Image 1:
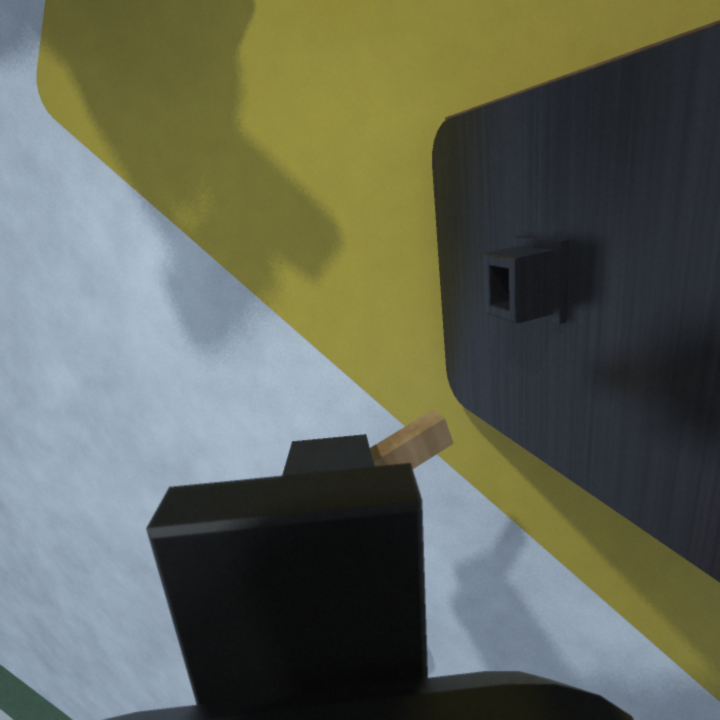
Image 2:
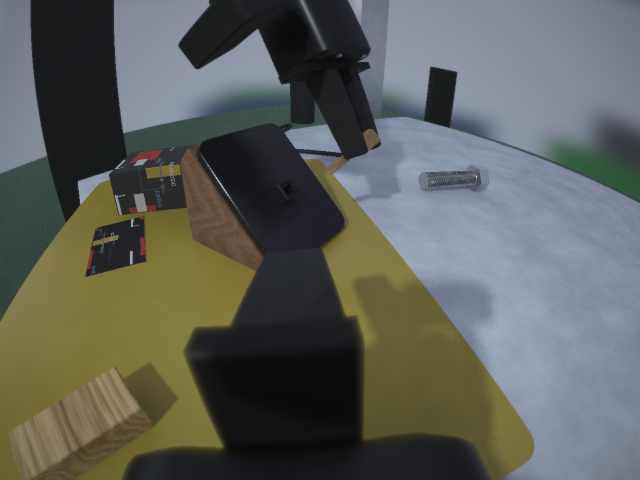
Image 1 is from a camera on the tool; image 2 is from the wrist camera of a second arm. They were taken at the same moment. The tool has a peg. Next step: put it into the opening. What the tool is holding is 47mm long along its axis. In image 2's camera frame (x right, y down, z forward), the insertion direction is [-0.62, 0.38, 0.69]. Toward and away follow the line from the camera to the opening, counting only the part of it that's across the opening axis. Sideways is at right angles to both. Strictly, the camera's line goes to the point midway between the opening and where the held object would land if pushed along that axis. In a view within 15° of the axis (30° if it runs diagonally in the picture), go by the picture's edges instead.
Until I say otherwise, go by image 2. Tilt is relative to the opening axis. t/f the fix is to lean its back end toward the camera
true
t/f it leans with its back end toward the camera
false
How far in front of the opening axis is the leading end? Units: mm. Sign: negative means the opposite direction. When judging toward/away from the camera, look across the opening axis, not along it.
-33.0
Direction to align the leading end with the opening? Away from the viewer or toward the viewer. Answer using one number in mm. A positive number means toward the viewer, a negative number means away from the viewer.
33.0
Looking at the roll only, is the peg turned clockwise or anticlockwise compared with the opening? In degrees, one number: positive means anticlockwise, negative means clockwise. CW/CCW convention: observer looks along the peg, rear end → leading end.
0
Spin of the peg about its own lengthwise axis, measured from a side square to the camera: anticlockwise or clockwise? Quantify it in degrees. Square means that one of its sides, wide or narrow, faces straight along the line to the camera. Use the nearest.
Can't tell exactly from this view: somewhere between 33° clockwise and 1° clockwise. A closer look or another angle would help.
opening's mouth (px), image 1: (498, 287)
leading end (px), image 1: (443, 426)
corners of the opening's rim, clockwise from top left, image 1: (489, 265), (508, 269), (508, 310), (490, 304)
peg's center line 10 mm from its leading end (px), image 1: (411, 446)
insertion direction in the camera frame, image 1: [0.93, -0.24, 0.29]
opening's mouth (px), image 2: (289, 188)
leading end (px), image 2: (329, 171)
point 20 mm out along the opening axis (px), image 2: (305, 174)
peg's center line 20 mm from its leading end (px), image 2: (348, 156)
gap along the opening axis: 14.4 mm
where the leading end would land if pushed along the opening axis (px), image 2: (317, 180)
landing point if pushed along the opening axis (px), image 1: (490, 410)
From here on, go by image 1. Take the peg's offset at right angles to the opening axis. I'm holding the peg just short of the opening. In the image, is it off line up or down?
down
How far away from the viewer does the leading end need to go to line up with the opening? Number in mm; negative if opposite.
-19.1
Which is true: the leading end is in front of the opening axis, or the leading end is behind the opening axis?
behind
